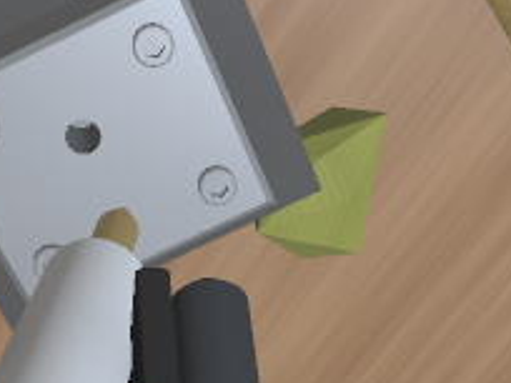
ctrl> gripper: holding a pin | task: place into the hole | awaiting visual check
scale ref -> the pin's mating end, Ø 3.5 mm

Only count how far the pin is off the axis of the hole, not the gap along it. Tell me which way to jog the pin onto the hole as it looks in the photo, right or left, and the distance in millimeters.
Left, 3 millimeters
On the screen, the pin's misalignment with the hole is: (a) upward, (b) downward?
(a) upward
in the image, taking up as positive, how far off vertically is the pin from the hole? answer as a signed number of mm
+2 mm
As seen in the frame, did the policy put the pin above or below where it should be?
Above
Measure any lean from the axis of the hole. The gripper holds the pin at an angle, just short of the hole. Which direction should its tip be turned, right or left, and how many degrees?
Left, 10 degrees
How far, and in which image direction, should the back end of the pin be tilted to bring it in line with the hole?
10° to the right
